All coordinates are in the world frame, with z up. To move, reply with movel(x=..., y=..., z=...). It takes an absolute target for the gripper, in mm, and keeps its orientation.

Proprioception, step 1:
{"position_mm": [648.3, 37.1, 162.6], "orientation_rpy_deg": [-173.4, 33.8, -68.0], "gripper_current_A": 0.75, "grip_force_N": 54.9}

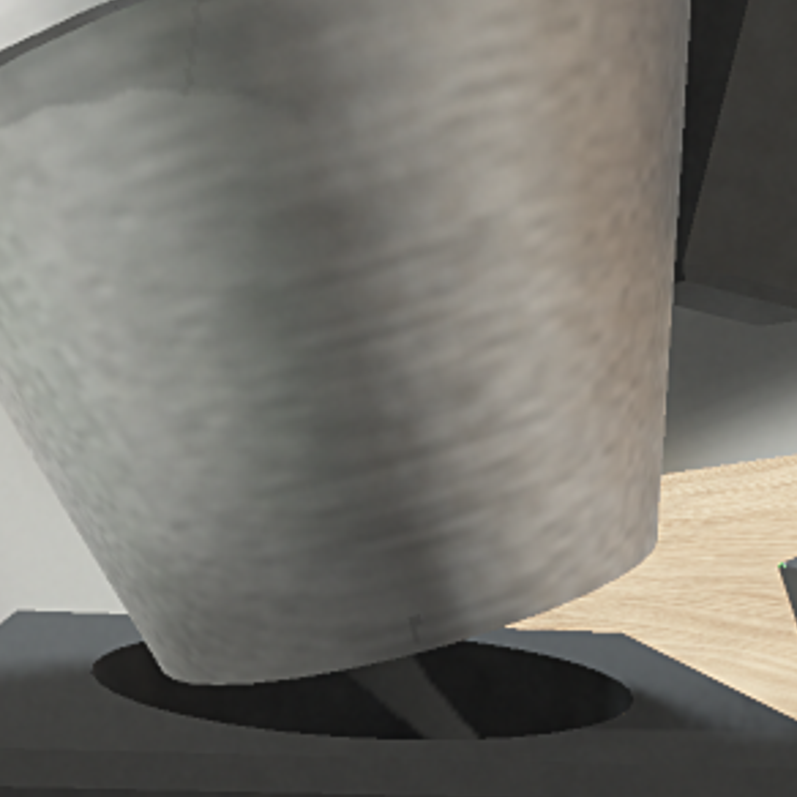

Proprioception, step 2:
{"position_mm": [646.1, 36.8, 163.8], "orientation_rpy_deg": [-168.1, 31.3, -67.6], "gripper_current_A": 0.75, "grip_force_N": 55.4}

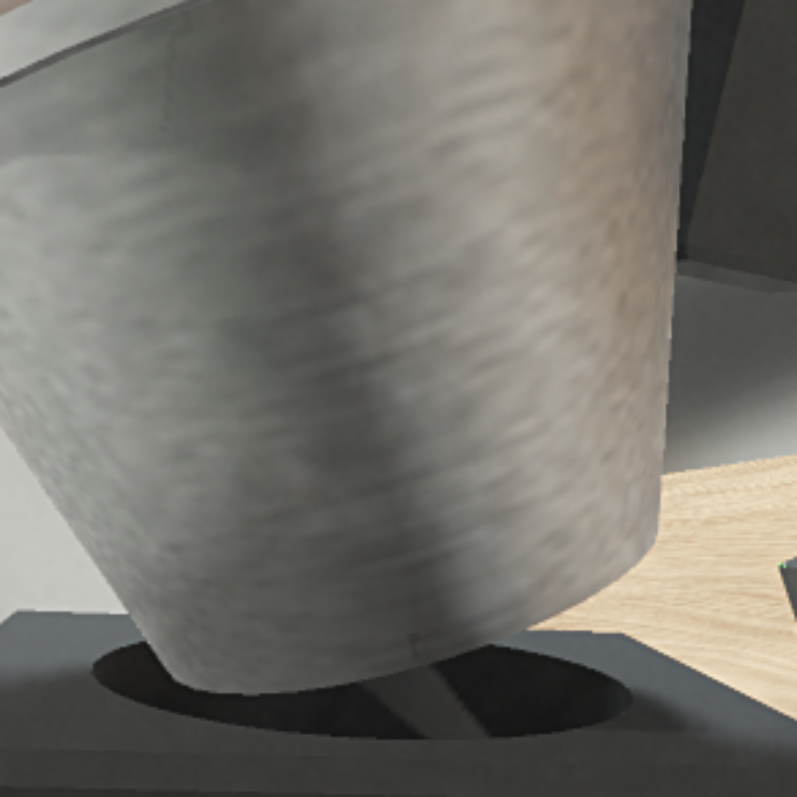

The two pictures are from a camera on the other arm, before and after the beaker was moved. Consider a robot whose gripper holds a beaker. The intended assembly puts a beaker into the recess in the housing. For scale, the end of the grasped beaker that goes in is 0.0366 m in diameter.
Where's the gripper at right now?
[646.1, 36.8, 163.8]
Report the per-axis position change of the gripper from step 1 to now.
[-2.2, -0.3, 1.2]
